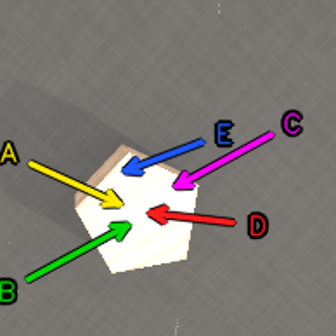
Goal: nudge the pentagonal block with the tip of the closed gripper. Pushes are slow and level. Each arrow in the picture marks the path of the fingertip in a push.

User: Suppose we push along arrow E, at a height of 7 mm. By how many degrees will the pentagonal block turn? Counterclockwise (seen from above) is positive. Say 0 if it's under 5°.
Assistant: 26
